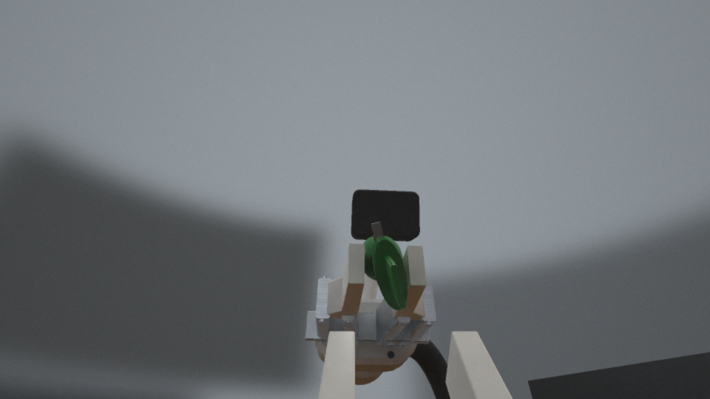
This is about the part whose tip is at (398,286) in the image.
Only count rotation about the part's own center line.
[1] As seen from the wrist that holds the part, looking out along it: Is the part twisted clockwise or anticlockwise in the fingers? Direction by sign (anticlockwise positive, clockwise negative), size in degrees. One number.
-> -15
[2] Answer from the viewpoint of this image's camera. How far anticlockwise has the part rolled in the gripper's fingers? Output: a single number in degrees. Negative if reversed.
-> 15
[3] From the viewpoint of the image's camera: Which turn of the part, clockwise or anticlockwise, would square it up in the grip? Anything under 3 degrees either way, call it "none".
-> clockwise
